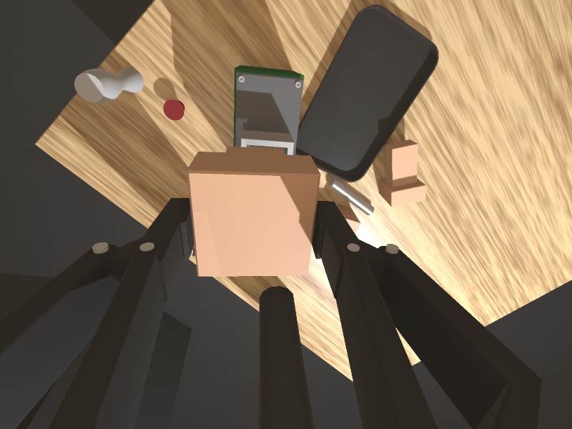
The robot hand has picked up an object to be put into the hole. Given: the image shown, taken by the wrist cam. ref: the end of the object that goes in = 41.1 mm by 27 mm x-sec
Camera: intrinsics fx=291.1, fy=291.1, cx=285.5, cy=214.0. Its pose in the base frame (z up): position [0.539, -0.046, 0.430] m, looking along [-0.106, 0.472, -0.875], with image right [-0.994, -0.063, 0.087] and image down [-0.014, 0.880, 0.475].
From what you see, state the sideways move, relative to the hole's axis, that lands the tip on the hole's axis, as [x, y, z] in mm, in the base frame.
[-11.5, 21.2, 0.0]
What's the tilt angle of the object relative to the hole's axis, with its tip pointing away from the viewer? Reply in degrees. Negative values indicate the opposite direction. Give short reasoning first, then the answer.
If it were straight, the object would be seen about 19° from end-on
It's seen about 19° from end-on
Its tail end leans 19 - 19 = 0°
Answer: 0
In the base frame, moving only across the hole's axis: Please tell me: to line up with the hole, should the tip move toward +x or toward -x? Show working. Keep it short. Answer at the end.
Move to the right ≈ 10.0 mm, along [-1.00, -0.07, 0.00]
Move away from the viewer ≈ 21.9 mm, along [-0.07, 1.00, 0.00]
x: 10.0 × -1.0 + 21.9 × -0.07 = -11.5 mm
Answer: -x
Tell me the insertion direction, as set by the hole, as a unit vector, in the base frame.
[0.00, 0.00, -1.00]
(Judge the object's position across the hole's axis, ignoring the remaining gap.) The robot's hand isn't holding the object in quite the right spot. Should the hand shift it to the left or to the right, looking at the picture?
It should shift it to the right.
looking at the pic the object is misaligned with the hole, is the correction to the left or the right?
to the right
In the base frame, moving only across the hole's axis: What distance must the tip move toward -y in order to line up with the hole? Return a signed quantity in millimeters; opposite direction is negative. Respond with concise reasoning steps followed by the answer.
Move to the right ≈ 10.0 mm, along [-1.00, -0.07, 0.00]
Move away from the viewer ≈ 21.9 mm, along [-0.07, 1.00, 0.00]
y: 10.0 × -0.07 + 21.9 × 1.0 = 21.2 mm
Answer: -21.2
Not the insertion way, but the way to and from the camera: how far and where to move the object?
21.9 mm farther from the camera
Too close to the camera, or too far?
Too close.
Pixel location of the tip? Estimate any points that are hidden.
[255, 164]
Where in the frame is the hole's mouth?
[266, 159]
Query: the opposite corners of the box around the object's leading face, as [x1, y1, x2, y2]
[228, 147, 282, 181]
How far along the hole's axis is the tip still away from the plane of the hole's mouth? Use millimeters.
Unclear from this far: roughly 76 to 108 mm. A closer look would help.
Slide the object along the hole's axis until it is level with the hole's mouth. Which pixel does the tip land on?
[255, 138]
